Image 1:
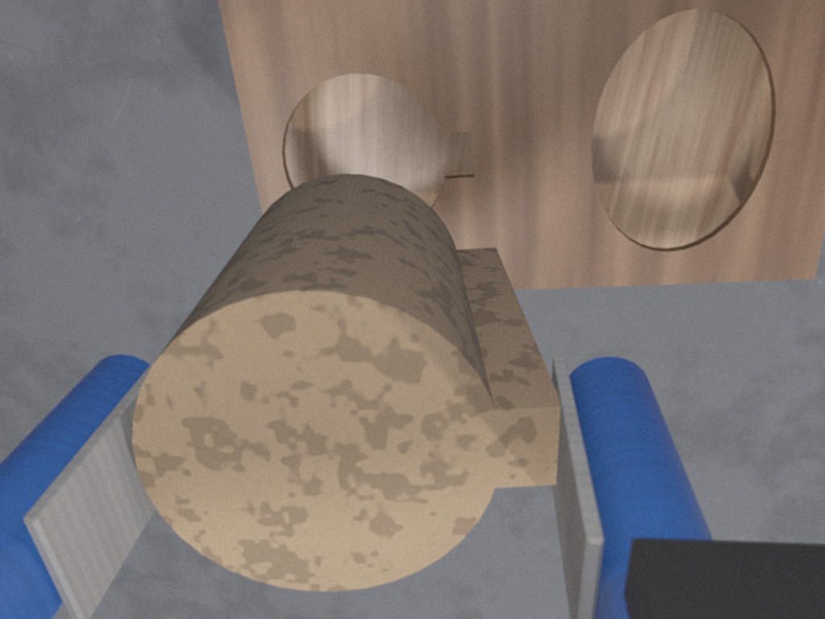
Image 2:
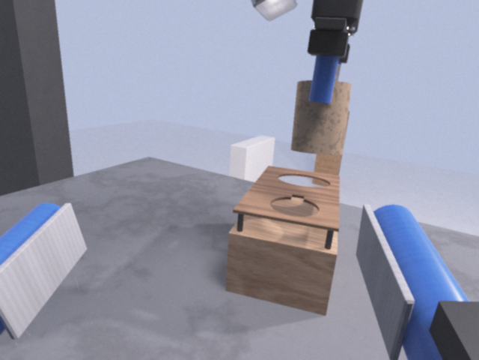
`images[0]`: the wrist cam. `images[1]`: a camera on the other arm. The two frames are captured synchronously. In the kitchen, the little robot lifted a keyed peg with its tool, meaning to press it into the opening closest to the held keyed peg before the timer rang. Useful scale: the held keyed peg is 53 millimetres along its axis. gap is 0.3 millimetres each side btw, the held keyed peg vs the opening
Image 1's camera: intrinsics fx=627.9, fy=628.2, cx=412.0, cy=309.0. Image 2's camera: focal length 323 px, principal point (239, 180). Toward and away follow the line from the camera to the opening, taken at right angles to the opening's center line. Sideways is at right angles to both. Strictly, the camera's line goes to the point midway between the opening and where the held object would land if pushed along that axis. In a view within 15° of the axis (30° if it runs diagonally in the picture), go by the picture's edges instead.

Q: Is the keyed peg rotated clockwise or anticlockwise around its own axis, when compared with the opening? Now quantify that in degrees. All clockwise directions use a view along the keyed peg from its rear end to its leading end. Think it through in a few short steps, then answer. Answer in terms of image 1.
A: Across its leading end, its midline runs from (227, 288) to (478, 275)
Matched to the opening, that would run from (228, 293) to (478, 270)
So it's rolled about 2° clockwise
Final answer: 2° clockwise
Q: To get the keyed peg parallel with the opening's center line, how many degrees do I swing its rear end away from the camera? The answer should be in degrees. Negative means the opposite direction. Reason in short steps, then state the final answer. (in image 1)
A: Leading end at (352, 281)
50 mm back along its center line: (322, 440)
If it were straight, that would be at (272, 454)
The difference has a component of 33.4 px nearer to the camera
At about 6.48 px/mm, that's 33.4 / 6.48 = 5.2 mm
Its rear end leans asin(5.2 / 50) = 6° that way, so its leading end points further from the camera
Final answer: 6
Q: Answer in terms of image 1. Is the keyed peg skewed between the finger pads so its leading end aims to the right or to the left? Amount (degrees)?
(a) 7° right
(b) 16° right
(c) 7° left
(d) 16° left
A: c
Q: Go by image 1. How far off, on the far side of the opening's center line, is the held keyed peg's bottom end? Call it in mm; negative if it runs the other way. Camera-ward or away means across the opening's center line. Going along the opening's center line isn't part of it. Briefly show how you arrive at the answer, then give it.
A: Image 1: leading end at (352, 281), opening at (363, 161)
Image 2: leading end at (316, 151), opening at (294, 206)
Let g be the gap along the axis, d the offset away from image 1's camera, and s the offset to the right in image 1
s ≈ 11.0 mm
In image 1 it looks 19.2 mm out along the axis: 0.3 g + 0.95 d - 0.11 s = 19.2
In image 2 it looks 46.4 mm out along the axis: 0.92 g - 0.25 d + 0.29 s = 46.4
Solving: g = 48.6 mm, d = 6.1 mm
Final answer: 6.1
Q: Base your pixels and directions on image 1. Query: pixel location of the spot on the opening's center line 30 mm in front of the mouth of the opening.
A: (337, 196)
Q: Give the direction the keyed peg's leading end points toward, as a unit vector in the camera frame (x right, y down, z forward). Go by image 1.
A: [-0.01, -0.41, 0.91]
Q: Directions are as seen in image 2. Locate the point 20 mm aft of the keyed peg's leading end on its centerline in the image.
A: (319, 126)
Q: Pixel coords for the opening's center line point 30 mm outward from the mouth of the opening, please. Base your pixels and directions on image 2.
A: (298, 172)
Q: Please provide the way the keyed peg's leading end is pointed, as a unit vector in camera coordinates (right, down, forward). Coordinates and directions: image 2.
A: [-0.06, 0.98, 0.19]
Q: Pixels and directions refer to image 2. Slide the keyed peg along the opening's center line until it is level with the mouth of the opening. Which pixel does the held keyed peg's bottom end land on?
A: (308, 206)
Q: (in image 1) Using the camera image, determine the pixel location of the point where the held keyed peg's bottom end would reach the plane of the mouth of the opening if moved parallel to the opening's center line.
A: (389, 204)
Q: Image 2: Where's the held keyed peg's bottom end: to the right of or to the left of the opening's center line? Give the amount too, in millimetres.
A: 11.7 mm right
